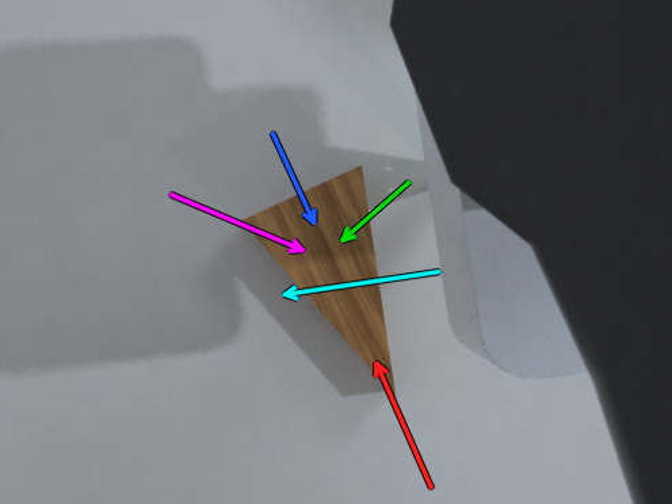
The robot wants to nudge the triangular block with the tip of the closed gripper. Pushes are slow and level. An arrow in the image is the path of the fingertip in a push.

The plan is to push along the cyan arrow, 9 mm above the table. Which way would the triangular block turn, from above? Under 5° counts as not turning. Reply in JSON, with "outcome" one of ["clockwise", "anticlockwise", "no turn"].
{"outcome": "clockwise"}
